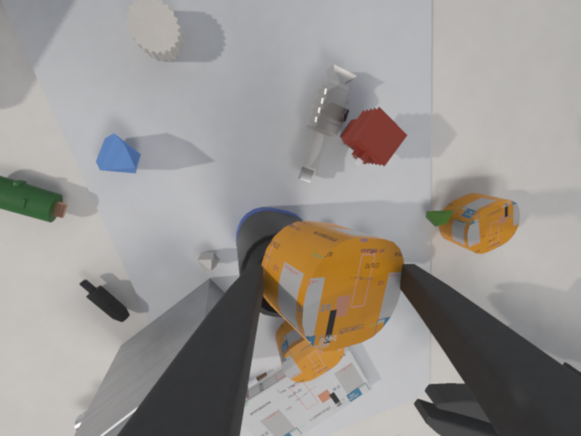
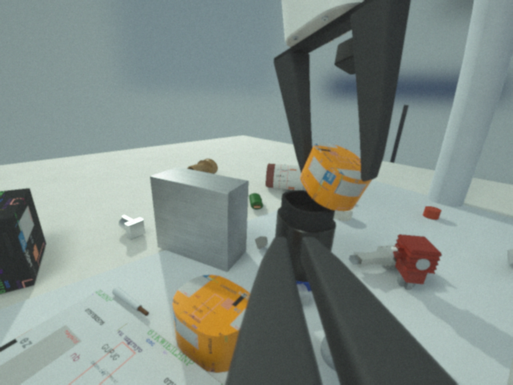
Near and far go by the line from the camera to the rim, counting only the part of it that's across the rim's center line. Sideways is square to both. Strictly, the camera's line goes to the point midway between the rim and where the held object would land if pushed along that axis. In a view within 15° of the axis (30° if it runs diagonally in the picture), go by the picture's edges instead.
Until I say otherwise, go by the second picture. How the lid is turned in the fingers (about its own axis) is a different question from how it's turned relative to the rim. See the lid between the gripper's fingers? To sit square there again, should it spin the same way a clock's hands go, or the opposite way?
It should spin the opposite way to a clock's hands, by 12°.
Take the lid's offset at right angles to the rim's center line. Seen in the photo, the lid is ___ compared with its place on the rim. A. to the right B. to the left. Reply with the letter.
A
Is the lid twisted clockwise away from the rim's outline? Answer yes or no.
No
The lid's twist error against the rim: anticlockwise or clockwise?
The twist error is anticlockwise.
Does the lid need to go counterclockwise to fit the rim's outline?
No
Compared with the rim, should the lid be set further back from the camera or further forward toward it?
Further forward
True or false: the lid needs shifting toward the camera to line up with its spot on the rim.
True
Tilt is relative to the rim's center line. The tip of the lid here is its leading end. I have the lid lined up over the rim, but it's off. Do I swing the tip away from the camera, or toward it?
Toward the camera.
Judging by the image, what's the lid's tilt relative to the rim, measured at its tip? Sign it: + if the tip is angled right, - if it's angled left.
-16°
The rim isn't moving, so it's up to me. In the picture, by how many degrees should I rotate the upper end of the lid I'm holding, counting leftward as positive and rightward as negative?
16°
